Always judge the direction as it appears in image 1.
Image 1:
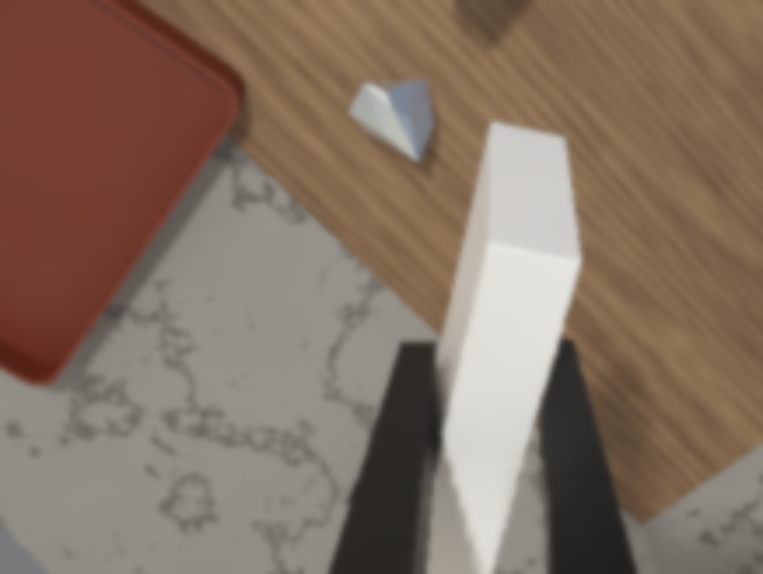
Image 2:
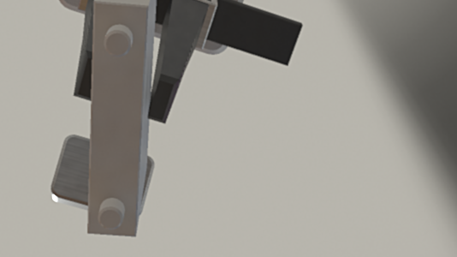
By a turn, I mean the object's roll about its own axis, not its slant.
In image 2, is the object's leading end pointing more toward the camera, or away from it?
toward
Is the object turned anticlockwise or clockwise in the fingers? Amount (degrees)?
clockwise, 13°
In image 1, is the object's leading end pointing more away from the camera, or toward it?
away
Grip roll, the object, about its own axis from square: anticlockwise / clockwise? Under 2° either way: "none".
clockwise
